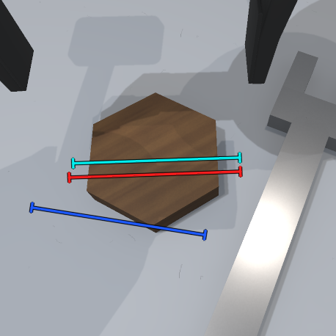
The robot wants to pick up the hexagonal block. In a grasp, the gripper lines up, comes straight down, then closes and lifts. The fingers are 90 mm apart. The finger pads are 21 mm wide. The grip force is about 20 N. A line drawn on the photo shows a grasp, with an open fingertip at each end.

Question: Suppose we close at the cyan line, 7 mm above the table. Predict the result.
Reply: It's held firmly, and lifts cleanly.
